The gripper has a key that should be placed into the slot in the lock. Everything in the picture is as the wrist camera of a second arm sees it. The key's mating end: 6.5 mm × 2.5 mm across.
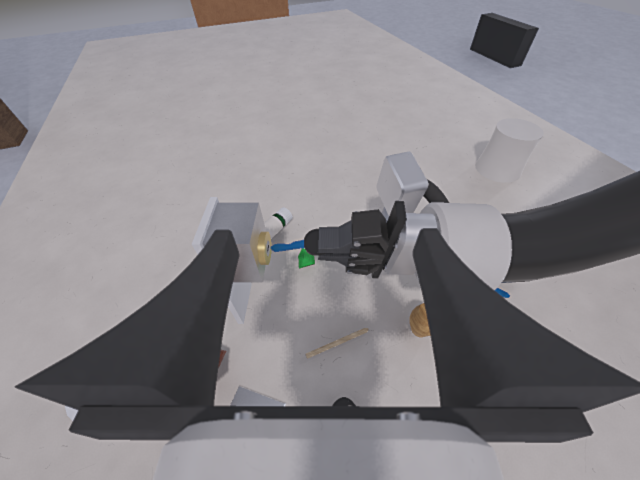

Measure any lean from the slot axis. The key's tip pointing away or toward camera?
away

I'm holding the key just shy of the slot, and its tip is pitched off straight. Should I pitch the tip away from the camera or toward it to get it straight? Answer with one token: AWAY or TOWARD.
TOWARD

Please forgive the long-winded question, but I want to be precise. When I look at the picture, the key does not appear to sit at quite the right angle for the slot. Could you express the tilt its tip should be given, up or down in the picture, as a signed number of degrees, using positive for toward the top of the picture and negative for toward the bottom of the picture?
+8°

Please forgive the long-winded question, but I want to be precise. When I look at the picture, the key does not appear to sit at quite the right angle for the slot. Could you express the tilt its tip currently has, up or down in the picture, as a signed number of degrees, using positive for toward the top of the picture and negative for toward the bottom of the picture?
-8°
